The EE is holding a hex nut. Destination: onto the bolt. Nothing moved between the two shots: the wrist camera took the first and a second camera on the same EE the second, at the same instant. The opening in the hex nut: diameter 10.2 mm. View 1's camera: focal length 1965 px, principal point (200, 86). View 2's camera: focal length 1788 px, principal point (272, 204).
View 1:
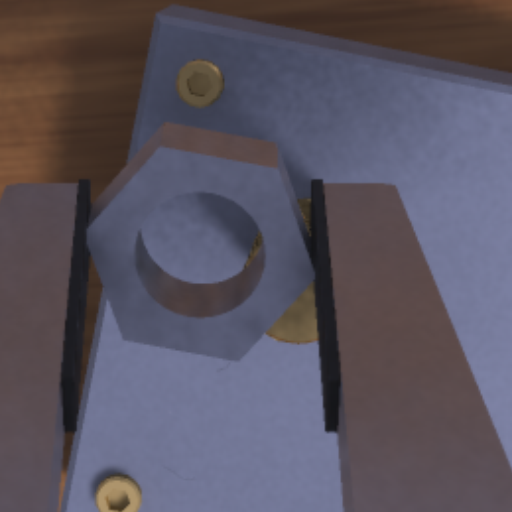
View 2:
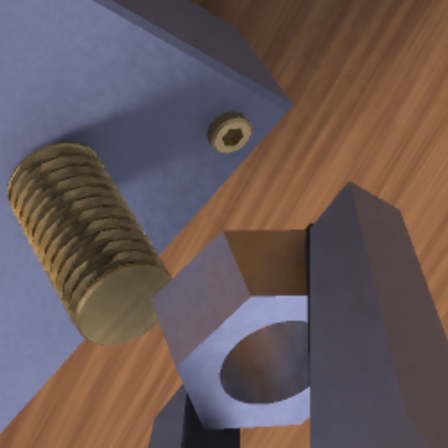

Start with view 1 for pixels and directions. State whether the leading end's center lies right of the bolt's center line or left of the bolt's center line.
left
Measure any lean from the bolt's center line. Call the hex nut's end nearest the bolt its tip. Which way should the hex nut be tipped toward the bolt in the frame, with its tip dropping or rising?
dropping
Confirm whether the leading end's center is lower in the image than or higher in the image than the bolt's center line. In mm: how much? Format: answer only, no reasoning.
higher, 6.4 mm
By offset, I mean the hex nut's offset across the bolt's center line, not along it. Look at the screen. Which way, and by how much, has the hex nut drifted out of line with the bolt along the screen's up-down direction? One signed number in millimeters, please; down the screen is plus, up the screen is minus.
-6.4 mm
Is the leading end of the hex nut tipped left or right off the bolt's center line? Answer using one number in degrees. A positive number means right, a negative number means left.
-4
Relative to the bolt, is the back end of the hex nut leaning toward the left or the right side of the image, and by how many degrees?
Toward the right side, 4 degrees
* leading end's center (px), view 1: (202, 224)
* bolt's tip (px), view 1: (297, 289)
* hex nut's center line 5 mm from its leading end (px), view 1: (201, 242)
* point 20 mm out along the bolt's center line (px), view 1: (283, 344)
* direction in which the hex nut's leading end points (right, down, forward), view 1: [0.03, -0.21, 0.98]
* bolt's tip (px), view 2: (126, 307)
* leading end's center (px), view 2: (247, 295)
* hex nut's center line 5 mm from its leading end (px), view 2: (264, 334)
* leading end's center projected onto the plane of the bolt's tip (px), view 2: (222, 255)
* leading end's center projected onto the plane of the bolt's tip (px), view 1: (209, 213)
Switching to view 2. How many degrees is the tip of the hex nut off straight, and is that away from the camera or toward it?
3°, away from the camera
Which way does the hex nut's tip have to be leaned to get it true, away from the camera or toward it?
Toward
